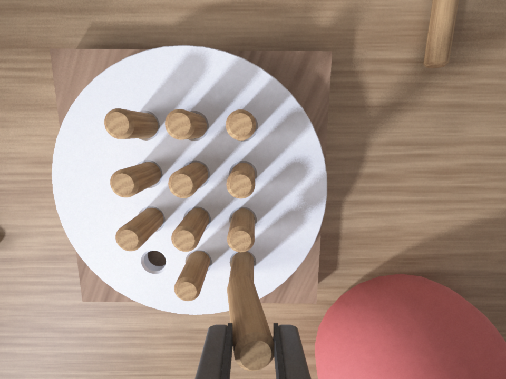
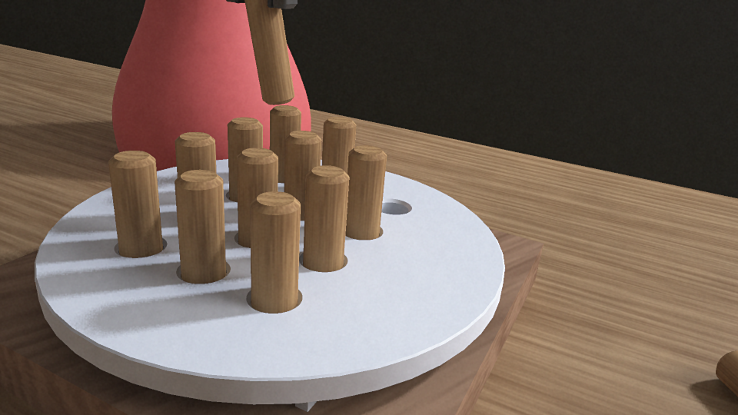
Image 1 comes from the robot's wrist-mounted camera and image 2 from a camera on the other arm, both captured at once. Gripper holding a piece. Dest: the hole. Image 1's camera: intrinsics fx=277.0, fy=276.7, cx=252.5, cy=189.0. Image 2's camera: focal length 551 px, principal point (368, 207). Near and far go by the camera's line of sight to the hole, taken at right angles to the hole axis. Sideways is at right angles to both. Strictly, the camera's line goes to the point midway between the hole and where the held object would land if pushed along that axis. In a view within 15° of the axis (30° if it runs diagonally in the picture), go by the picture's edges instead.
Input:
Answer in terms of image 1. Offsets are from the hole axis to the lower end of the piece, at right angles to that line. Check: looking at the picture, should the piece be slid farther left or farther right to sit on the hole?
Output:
Farther left

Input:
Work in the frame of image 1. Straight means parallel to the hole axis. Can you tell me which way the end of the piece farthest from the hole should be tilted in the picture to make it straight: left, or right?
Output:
Left

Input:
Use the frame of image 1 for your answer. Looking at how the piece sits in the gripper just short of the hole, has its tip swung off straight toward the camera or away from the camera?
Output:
Its tip has swung 8° away from the camera.

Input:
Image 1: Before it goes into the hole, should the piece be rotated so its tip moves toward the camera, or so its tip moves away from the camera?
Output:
It should be rotated so its tip moves toward the camera.

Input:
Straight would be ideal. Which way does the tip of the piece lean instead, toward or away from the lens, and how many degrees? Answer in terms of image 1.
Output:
Away from the lens, 8°

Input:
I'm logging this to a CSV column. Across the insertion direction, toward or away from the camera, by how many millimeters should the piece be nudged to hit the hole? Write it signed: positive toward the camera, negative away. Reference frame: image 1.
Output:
-19.6
